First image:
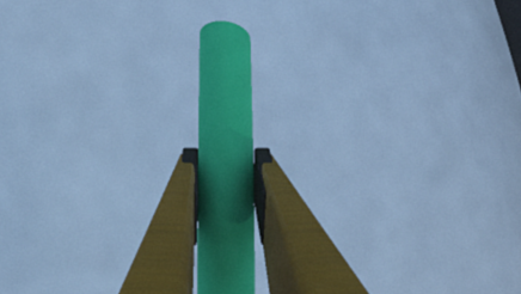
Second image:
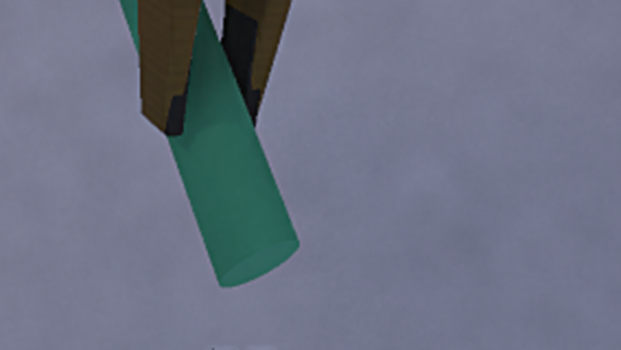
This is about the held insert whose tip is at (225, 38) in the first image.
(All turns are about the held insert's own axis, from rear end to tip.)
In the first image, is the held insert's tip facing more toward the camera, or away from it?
away
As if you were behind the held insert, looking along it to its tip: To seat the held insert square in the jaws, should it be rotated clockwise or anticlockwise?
clockwise
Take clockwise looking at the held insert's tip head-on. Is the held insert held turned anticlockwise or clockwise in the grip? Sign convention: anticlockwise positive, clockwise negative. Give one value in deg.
-13.1
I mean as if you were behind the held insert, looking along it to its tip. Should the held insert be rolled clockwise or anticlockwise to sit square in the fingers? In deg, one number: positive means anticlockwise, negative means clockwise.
-13.1
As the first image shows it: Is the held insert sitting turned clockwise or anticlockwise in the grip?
anticlockwise
